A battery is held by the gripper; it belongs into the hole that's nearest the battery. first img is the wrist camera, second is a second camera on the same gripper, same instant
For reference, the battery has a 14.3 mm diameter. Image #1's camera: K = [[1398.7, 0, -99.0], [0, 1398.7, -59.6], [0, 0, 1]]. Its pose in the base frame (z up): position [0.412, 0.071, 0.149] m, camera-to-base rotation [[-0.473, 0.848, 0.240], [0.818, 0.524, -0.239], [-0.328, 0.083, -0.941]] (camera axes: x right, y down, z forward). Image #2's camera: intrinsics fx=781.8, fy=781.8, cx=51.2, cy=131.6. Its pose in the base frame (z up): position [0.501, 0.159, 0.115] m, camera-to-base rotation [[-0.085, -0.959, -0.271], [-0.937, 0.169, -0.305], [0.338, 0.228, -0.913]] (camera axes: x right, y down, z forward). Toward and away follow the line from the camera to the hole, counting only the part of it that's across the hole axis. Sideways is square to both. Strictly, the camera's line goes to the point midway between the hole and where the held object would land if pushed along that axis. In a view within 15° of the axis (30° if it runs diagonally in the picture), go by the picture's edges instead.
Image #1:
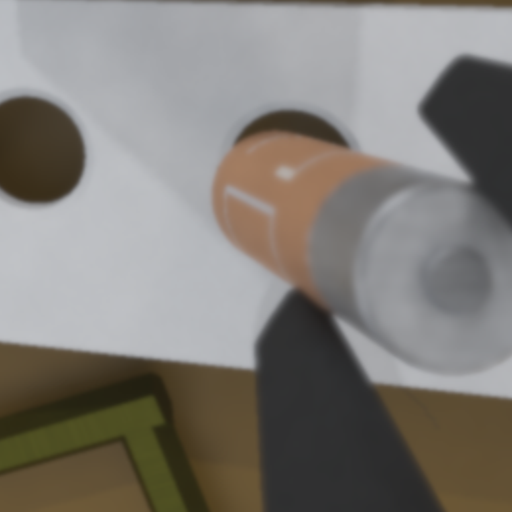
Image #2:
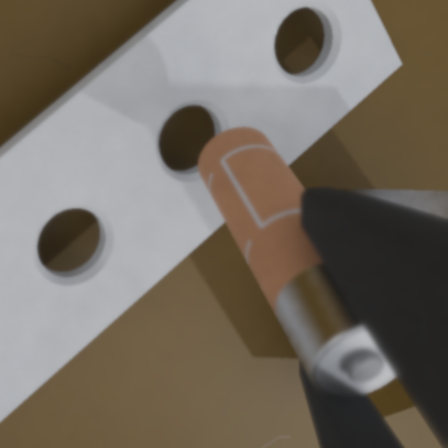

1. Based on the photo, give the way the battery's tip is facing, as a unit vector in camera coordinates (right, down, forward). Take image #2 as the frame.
[-0.15, -0.52, 0.84]
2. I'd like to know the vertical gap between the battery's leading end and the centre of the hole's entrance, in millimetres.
13
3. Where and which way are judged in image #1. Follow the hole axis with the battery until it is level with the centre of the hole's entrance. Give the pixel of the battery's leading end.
(284, 167)
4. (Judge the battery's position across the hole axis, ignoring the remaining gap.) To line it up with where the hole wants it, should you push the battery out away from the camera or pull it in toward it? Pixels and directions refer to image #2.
Pull in
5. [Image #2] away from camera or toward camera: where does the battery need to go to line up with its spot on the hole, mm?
toward camera, 1 mm
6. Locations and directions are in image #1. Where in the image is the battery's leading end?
(275, 196)
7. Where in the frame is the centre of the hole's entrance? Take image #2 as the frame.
(193, 141)
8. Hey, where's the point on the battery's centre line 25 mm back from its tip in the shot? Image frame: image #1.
(347, 229)
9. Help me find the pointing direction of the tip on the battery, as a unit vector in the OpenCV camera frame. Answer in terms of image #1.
[0.00, 0.06, 1.00]
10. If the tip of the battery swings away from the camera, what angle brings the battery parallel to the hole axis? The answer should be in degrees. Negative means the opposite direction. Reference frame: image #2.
-1
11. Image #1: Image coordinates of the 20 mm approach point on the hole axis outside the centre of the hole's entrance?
(278, 217)
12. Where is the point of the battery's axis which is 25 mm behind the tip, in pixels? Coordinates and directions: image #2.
(287, 243)
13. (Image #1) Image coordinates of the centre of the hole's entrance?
(290, 172)
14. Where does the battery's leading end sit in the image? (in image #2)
(234, 158)
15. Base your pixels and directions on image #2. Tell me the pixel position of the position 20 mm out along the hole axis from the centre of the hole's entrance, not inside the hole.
(249, 167)
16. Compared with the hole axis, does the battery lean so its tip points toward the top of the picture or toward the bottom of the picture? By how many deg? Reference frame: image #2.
21 degrees up
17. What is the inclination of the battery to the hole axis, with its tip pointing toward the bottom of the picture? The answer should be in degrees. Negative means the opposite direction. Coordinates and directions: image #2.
-21
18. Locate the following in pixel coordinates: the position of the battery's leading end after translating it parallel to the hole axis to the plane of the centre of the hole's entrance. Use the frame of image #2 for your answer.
(197, 141)
